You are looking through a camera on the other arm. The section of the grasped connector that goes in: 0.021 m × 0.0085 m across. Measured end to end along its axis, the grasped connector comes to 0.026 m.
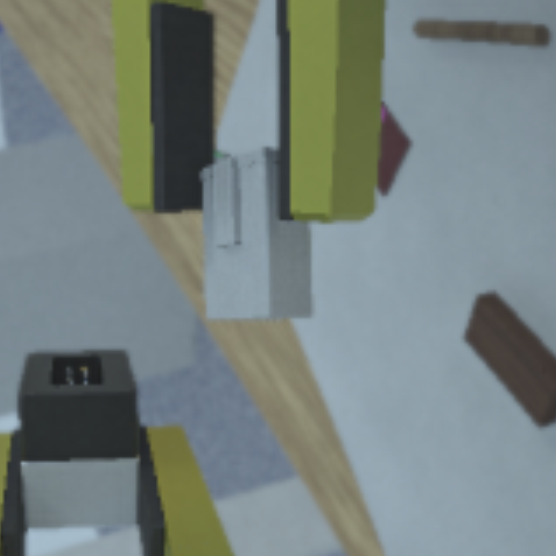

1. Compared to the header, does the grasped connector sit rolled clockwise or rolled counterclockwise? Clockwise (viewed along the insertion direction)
counterclockwise

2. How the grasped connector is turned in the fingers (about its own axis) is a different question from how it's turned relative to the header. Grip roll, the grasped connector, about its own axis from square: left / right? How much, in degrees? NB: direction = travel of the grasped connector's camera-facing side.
25 deg left

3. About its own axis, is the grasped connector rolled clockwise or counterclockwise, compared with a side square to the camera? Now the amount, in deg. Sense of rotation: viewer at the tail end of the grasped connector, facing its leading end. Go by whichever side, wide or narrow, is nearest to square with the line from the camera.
31 deg counterclockwise

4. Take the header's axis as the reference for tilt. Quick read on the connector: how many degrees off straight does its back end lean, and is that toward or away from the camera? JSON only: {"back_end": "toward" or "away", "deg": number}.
{"back_end": "away", "deg": 11}

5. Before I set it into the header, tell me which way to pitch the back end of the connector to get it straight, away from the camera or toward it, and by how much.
Toward the camera by 11°

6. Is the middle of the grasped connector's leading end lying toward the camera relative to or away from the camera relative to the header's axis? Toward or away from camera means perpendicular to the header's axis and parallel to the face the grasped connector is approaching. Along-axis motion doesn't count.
toward

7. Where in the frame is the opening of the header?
[76, 369]

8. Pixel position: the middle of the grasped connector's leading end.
[256, 319]

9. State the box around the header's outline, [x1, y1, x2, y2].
[50, 355, 104, 385]

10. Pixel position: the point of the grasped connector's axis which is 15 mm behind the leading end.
[254, 228]

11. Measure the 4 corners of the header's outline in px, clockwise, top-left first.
[52, 357], [100, 355], [104, 383], [50, 385]

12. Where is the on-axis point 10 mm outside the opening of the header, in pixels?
[75, 314]

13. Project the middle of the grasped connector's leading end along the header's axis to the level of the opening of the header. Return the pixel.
[255, 383]

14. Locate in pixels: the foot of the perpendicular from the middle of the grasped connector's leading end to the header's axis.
[74, 309]
